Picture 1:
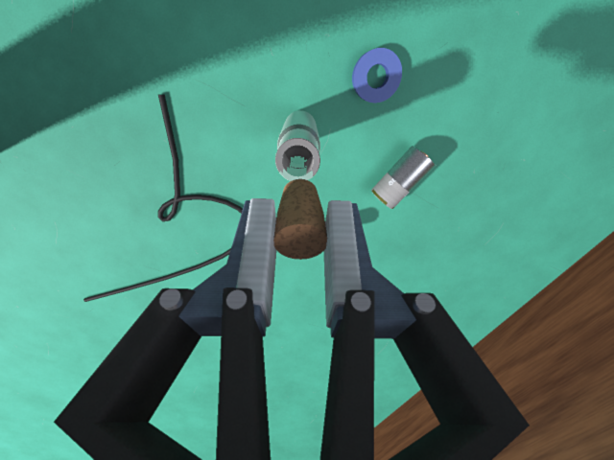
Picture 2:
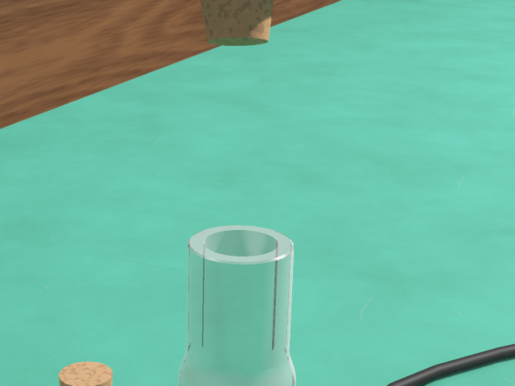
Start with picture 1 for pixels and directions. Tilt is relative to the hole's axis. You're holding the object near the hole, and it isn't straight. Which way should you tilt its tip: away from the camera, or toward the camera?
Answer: away
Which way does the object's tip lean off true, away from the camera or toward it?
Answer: Toward
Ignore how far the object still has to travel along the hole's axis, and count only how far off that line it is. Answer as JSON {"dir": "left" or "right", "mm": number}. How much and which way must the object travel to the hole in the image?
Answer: {"dir": "left", "mm": 2}
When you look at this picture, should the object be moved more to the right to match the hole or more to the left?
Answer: left
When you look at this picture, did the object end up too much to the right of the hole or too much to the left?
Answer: right
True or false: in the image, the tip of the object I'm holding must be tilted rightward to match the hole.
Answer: True
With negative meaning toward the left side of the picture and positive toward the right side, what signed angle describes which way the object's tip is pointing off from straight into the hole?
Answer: -2°
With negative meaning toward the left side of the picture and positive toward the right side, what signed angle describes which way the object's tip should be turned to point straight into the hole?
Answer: +2°
